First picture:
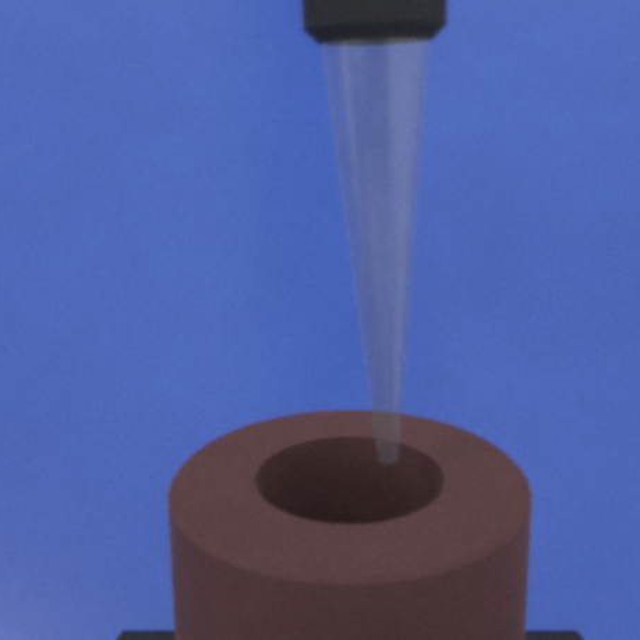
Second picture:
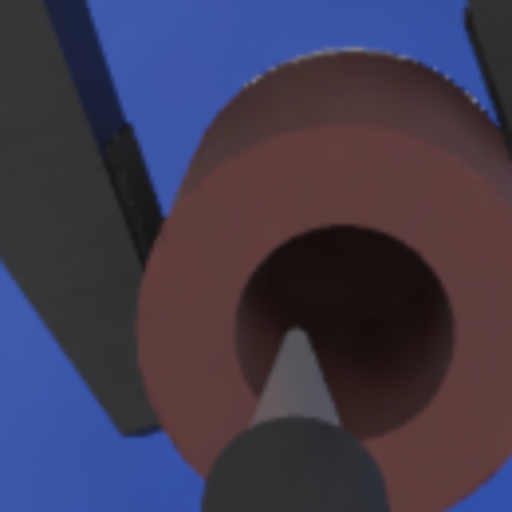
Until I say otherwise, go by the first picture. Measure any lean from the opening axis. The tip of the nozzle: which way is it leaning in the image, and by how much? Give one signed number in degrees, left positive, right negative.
-2.2°

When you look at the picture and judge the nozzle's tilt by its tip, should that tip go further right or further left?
The tip should go further left.

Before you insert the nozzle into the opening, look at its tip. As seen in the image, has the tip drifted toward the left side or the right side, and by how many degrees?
The right side, 2.2 degrees

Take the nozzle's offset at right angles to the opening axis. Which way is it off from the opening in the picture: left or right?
Right

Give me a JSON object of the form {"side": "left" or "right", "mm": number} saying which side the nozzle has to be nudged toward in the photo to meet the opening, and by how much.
{"side": "left", "mm": 3}

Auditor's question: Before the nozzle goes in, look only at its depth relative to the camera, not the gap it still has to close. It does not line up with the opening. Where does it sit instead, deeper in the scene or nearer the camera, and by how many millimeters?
Nearer the camera, 1 mm

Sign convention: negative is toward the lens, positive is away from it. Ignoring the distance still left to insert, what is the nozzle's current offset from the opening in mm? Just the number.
-1
